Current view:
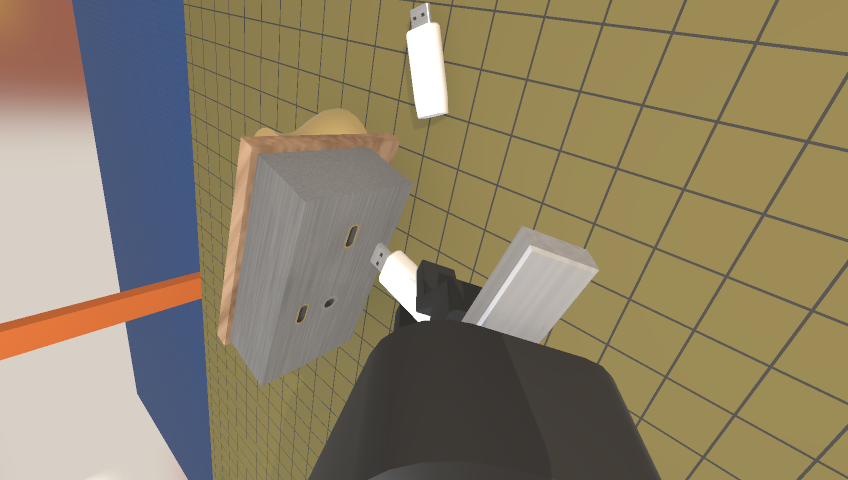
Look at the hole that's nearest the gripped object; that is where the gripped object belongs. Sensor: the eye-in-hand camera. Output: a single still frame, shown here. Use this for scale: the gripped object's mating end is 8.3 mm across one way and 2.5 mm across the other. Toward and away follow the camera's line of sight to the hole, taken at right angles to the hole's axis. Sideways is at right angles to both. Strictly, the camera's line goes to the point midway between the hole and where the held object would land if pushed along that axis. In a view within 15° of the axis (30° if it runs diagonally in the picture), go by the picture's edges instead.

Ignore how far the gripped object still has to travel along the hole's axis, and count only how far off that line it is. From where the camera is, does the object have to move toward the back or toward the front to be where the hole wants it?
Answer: front
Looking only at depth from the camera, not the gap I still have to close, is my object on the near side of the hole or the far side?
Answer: It's on the far side.
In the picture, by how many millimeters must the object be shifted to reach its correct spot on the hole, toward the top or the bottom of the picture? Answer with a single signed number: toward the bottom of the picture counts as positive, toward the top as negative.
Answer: +2 mm
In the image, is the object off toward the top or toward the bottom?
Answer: Top
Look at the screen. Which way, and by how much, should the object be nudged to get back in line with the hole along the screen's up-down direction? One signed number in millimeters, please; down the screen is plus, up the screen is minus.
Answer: +2 mm
